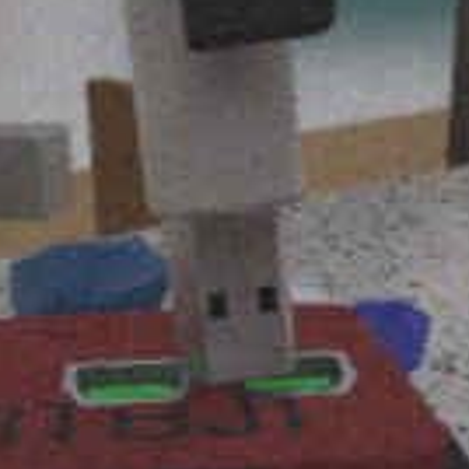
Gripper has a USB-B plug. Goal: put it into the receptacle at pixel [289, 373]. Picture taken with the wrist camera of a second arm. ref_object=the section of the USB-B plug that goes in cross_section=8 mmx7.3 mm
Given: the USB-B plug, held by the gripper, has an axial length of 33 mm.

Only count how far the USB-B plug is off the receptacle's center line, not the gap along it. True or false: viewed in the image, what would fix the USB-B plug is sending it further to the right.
True
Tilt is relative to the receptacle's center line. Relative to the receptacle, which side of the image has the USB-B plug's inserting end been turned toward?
Right
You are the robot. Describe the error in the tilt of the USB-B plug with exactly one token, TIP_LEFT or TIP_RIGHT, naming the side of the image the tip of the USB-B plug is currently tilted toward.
TIP_RIGHT
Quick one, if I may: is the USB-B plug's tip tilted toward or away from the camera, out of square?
Toward
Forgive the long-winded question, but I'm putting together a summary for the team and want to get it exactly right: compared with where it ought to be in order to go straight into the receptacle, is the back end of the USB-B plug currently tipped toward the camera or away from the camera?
Away
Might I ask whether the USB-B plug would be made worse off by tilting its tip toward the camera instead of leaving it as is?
Yes
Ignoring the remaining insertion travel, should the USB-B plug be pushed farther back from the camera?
Yes.
